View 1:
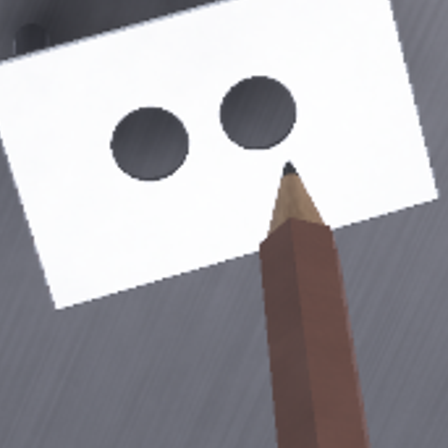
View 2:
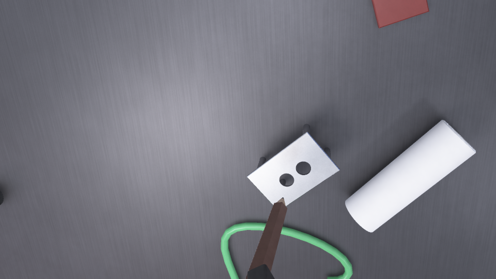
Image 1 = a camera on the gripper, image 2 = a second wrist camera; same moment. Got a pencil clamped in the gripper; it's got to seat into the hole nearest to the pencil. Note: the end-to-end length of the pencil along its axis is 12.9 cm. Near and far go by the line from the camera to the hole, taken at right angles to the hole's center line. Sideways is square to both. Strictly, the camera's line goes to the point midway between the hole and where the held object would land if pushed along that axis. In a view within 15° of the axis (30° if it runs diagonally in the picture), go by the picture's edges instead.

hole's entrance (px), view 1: [258, 113]
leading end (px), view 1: [288, 163]
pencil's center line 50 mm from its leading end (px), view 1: [319, 410]
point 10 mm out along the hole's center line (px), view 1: [266, 134]
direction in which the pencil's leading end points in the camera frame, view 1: [-0.11, -0.46, 0.88]
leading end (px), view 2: [282, 197]
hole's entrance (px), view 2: [286, 180]
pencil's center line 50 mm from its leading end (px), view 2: [272, 229]
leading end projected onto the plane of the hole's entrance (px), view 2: [285, 180]
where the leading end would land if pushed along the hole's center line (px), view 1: [266, 111]
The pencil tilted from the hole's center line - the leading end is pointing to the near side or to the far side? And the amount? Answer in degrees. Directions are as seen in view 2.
far side, 11.5°
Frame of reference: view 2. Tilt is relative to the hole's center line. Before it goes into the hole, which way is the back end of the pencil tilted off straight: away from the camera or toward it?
The back end is tilted 11.5° toward the camera.
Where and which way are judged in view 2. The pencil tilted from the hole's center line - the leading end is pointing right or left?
right
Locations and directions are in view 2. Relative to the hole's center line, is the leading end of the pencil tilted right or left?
right
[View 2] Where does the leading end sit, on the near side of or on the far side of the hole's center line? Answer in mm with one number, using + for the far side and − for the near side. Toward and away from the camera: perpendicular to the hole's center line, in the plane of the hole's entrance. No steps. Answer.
+1
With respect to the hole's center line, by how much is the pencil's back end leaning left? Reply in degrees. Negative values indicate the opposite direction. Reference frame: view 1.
+7.3
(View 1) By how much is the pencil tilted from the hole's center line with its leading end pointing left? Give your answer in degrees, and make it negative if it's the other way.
-7.3
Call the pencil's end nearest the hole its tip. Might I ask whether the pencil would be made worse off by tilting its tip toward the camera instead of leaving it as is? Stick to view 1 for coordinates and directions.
Yes
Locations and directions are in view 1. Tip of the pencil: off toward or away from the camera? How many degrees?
Toward, 9.5°
